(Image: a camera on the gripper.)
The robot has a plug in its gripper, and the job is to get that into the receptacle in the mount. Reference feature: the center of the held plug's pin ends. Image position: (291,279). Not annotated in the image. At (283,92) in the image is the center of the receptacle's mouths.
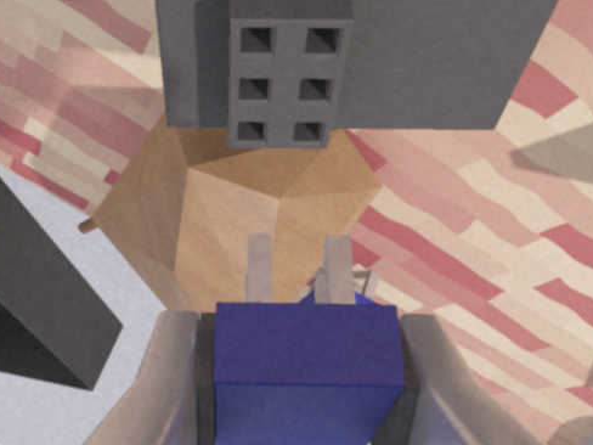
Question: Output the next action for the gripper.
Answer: It's lined up and straight, so guide it straight in.
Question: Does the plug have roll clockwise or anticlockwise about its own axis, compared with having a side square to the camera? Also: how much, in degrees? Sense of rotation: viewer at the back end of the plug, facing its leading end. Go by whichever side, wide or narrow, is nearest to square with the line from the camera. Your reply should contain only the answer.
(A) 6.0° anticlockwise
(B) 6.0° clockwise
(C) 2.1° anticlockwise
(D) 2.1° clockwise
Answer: B
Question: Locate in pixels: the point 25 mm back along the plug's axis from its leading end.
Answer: (295,418)
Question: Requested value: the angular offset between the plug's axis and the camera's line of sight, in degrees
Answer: 59.7°
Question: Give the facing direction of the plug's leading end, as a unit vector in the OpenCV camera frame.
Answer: [0.02, -0.89, 0.45]
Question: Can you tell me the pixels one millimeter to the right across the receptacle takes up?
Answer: 5.1
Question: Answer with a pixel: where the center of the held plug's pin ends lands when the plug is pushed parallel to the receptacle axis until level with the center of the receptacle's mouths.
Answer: (284,92)
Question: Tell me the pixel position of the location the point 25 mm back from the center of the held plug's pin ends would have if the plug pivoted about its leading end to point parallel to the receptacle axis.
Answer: (295,418)
